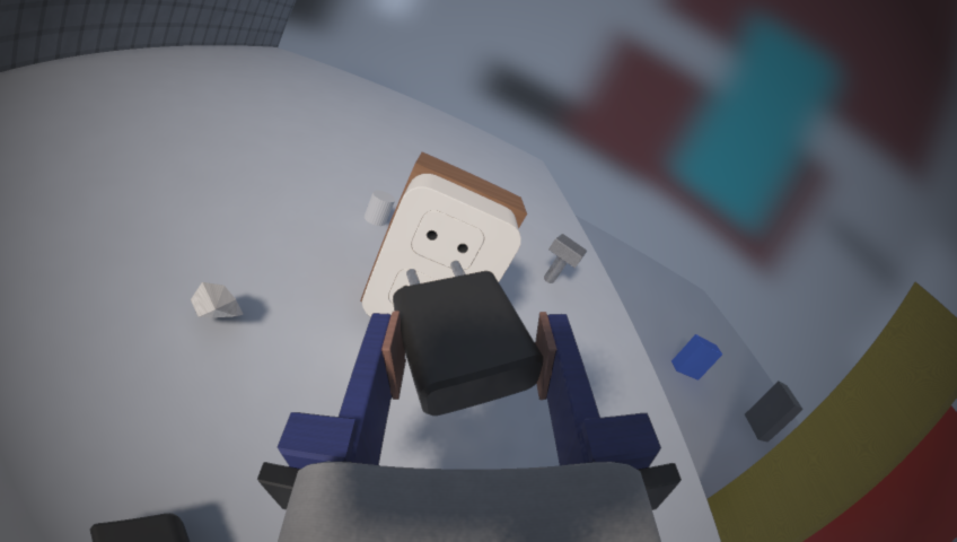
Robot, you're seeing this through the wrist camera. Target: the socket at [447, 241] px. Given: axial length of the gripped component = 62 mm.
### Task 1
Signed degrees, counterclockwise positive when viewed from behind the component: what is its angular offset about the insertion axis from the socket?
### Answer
+25

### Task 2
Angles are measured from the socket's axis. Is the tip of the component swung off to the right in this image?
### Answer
No.

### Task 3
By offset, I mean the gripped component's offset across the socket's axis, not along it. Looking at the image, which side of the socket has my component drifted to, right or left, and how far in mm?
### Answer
Left, 5.0 mm

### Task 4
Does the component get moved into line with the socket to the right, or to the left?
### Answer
right

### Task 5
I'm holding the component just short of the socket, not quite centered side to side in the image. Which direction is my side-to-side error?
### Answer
Leftward.

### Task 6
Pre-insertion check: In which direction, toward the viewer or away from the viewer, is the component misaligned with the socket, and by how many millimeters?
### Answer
Toward the viewer, 13.3 mm

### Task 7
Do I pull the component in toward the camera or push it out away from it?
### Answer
Push it out away from the camera, 13.3 mm.

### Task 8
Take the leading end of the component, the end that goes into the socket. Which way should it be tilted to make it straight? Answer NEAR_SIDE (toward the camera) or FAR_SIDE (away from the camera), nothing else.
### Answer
FAR_SIDE

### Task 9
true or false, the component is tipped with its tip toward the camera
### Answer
true
